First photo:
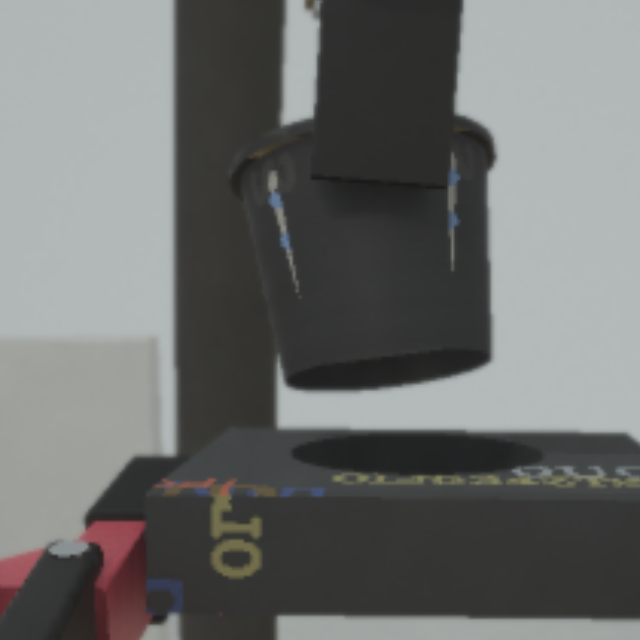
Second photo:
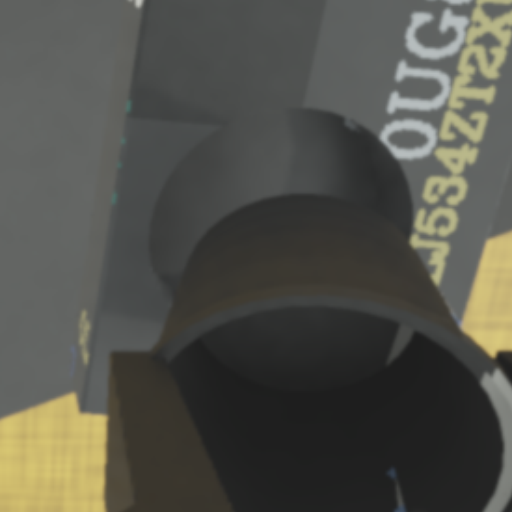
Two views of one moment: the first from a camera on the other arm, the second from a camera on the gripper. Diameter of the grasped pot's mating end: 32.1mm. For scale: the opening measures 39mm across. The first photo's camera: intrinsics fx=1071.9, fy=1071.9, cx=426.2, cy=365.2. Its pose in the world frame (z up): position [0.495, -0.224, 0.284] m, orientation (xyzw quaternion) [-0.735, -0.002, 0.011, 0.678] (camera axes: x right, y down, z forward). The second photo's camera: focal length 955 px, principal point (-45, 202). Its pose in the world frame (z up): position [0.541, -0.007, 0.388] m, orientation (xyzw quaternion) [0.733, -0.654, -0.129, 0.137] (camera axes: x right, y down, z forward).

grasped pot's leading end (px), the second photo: (300, 298)
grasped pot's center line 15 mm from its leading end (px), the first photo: (377, 277)
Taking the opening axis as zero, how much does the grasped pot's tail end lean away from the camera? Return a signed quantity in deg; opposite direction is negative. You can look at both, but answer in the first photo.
15
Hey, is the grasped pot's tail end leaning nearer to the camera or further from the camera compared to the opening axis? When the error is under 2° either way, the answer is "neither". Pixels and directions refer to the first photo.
further
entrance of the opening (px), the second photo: (280, 234)
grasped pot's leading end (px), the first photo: (388, 372)
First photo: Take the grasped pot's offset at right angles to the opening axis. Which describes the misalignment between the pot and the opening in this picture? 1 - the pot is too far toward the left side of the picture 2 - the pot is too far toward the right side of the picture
1
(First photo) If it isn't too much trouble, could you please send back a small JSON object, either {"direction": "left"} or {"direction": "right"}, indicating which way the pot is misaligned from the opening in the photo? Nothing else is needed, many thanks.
{"direction": "left"}
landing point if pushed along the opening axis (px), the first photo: (388, 451)
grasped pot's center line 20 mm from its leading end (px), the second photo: (307, 385)
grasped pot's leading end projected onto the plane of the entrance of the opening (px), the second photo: (273, 262)
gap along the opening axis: 12.3 mm
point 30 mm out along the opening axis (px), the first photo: (419, 256)
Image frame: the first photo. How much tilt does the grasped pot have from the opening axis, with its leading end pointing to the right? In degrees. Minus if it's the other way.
8
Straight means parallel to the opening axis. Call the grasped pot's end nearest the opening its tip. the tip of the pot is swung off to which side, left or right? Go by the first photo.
right
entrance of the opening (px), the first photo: (417, 452)
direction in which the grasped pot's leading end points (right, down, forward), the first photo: [0.13, 0.98, -0.17]
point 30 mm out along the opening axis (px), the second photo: (358, 329)
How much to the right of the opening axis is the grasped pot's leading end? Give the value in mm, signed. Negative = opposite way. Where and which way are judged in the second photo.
-0.5
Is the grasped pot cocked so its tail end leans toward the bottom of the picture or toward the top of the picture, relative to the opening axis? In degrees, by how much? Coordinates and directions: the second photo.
7° down
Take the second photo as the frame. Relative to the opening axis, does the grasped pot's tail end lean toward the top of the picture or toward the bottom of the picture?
down
